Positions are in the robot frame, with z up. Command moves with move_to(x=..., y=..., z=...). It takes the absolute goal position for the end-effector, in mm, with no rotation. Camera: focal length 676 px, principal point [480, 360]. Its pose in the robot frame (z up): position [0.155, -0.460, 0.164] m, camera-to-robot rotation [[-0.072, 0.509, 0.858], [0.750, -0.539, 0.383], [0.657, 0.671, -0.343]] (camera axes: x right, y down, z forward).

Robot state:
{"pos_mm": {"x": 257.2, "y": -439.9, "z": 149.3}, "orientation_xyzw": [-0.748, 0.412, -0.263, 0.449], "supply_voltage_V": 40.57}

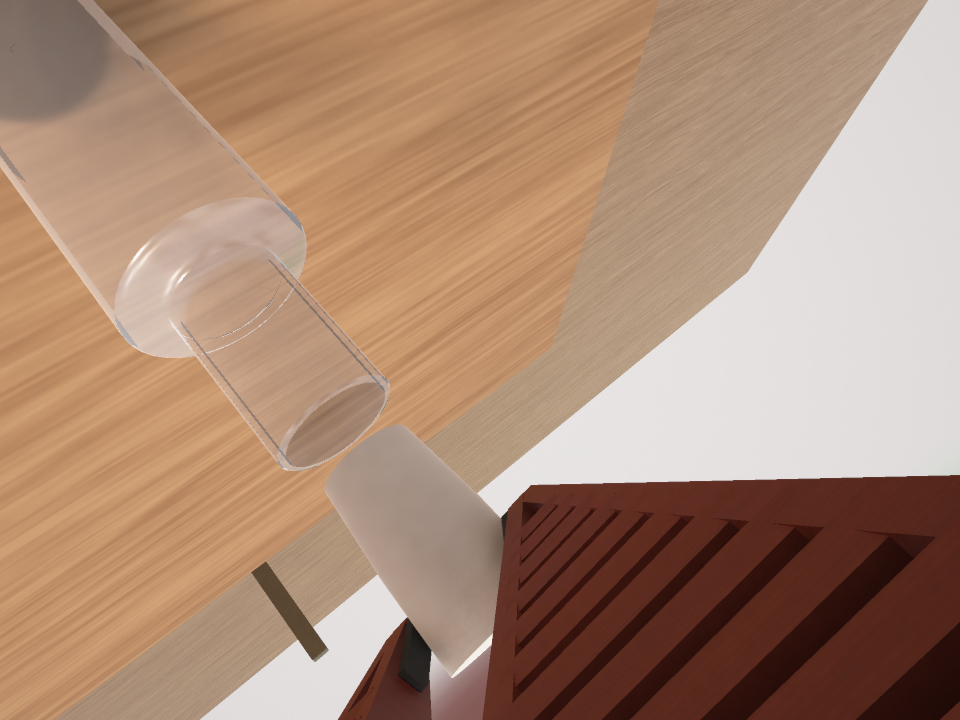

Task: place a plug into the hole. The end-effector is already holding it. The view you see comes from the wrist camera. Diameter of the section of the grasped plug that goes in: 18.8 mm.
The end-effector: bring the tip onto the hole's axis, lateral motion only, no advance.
move_to(x=257.3, y=-440.0, z=149.3)
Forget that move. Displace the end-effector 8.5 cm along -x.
move_to(x=172.2, y=-439.9, z=149.3)
